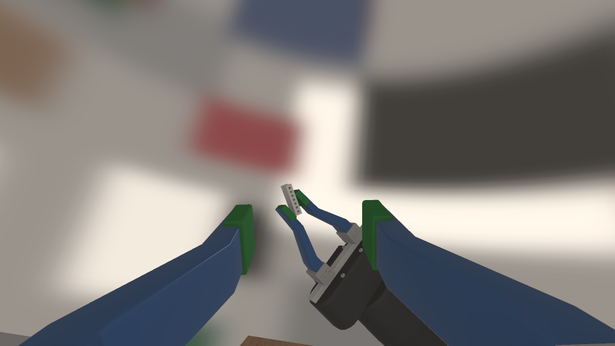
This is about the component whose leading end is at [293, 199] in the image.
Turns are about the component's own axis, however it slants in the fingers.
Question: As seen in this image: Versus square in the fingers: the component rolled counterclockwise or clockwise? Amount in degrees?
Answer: 24 degrees clockwise
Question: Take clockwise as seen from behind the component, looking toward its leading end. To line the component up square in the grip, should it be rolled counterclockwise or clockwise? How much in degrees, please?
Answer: 24 degrees clockwise
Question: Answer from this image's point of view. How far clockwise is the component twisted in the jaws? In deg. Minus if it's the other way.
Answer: 24
